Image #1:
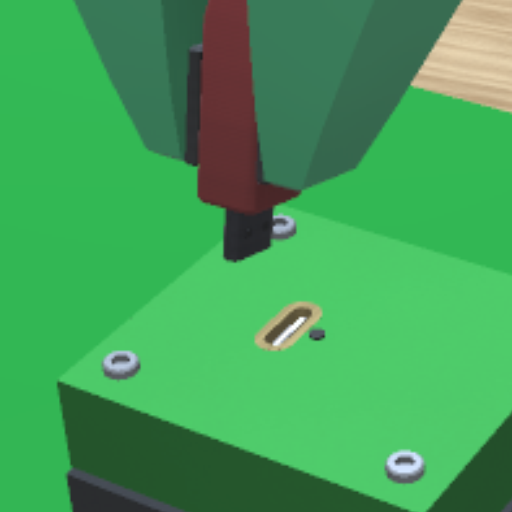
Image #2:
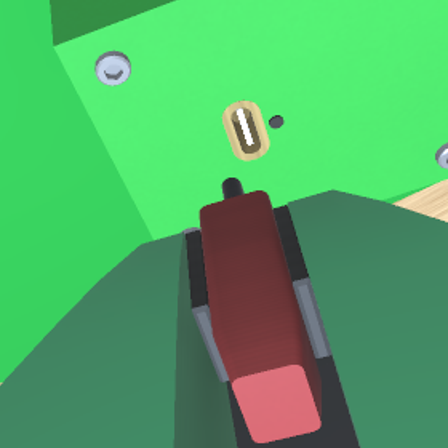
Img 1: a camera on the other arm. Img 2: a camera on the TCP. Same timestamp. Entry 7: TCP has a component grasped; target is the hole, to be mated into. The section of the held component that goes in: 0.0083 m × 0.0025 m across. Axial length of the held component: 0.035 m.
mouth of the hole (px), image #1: (288, 326)
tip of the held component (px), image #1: (247, 252)
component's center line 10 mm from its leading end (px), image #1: (251, 174)
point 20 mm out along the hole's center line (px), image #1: (278, 188)
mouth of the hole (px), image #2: (246, 131)
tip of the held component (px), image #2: (237, 203)
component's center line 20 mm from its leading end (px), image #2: (256, 300)
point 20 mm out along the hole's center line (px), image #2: (283, 238)
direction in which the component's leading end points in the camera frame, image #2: [0.01, -0.51, 0.86]
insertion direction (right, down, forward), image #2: [-0.12, -0.69, 0.71]
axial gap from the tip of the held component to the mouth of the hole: 10.6 mm
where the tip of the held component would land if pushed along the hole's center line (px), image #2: (221, 149)
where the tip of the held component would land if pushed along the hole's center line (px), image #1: (253, 324)
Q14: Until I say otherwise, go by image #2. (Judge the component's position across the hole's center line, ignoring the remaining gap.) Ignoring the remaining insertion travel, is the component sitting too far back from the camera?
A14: Yes.
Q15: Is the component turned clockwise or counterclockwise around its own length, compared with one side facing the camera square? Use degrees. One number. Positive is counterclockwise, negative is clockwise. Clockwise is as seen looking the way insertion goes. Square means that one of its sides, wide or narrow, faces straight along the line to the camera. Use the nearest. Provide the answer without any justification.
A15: 6.2
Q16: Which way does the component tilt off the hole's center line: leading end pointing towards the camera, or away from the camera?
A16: away
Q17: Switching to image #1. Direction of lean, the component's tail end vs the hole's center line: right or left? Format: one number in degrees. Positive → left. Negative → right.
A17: -7.1
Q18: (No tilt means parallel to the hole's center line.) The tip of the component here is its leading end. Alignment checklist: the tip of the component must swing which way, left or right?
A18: right
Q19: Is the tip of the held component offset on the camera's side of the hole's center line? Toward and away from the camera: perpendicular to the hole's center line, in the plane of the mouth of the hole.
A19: no
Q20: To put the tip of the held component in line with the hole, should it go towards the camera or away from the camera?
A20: towards
